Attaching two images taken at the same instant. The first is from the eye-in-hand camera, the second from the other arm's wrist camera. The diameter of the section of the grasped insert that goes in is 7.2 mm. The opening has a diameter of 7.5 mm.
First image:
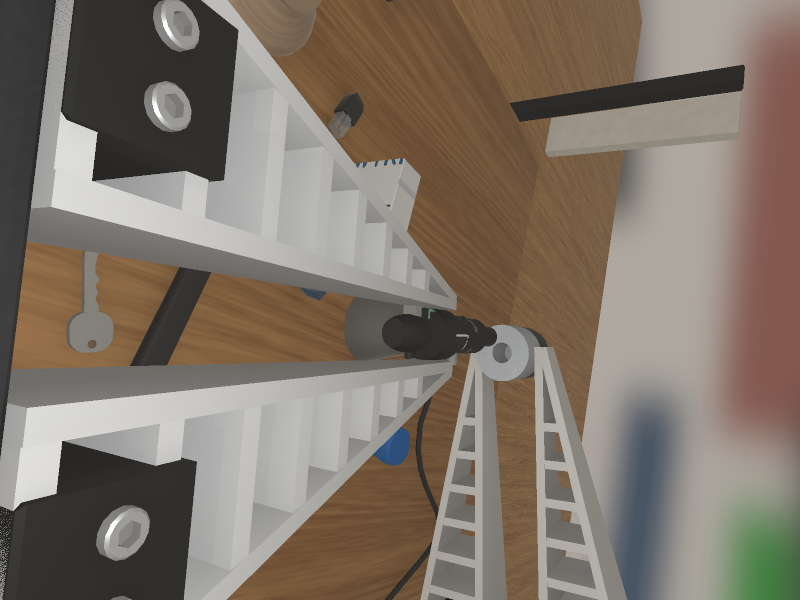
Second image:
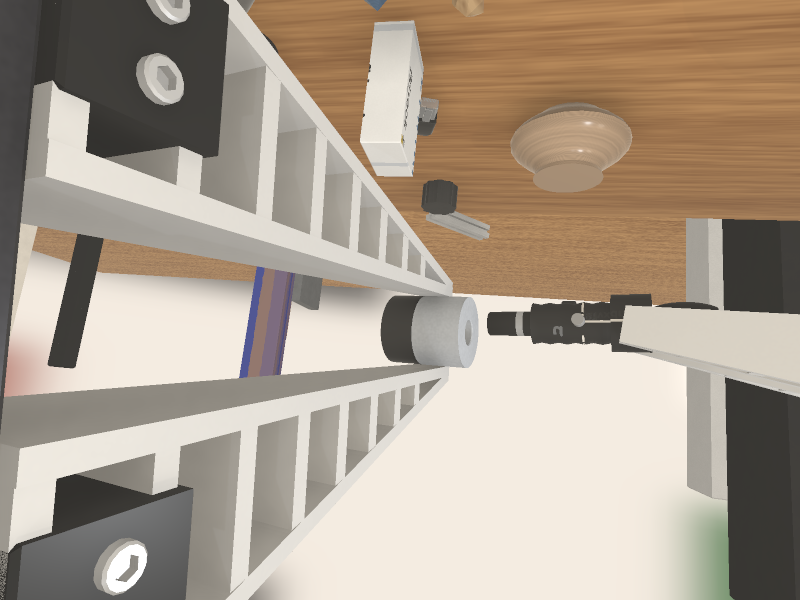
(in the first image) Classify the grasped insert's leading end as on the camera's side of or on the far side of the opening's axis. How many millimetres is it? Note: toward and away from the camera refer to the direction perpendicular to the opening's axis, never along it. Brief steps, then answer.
The first image: tip at x=488, y=336, opening at x=501, y=352
The second image: tip at x=489, y=323, opening at x=468, y=332
Let g be the gap along the axis, d the offset away from the first image's camera, and s the offset downward in the first image
s ≈ -5.8 mm
In the first image it looks 4.4 mm out along the axis: 0.37 g + 0.93 d + 0.04 s = 4.4
In the second image it looks 6.1 mm out along the axis: 0.96 g + 0.01 d - 0.28 s = 6.1
Solving: g = 4.6 mm, d = 3.1 mm
Final answer: 3.1 mm to the far side

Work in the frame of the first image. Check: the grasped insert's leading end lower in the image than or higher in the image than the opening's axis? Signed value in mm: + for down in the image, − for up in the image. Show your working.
Tip at x=488, y=336, opening at x=501, y=352
Gap along the axis ≈ 4.6 mm
Pushed straight in, it lands at x=493, y=336
Its miss has a component of 15.6 px up in the image
Scale that way ≈ 2.68 px/mm
Offset = 15.6 / 2.68 = 5.8 mm
Final answer: -5.8

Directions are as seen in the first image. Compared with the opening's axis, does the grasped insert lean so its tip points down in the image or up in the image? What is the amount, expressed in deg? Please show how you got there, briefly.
Tip at x=488, y=336
50 mm back along its center line: x=411, y=333
If it were straight, that would be at x=418, y=332
The difference has a component of 1.0 px down in the image
At about 3.5 px/mm, that's 1.0 / 3.5 = 0.3 mm
Its back end leans asin(0.3 / 50) = 0° that way
Final answer: 0°

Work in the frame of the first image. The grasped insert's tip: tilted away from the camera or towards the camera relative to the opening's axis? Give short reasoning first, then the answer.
If it were straight, the grasped insert would be seen about 23° from end-on
It's seen about 26° from end-on
Its back end leans 26 - 23 = 3° away from the camera, so its tip points towards the camera
Final answer: Towards
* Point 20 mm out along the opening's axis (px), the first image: x=478, y=352
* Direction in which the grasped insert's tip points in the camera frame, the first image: [0.59, 0.08, 0.80]
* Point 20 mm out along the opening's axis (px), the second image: x=538, y=336
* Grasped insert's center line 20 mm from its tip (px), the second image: x=558, y=323
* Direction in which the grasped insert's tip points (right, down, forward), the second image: [-0.91, 0.02, 0.42]
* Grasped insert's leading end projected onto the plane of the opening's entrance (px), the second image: x=474, y=323
